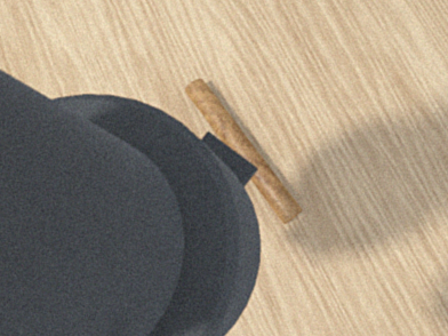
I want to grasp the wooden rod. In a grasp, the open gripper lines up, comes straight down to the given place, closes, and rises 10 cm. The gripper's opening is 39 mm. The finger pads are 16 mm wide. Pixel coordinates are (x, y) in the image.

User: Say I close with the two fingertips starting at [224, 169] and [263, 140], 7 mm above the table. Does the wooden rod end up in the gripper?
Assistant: Yes
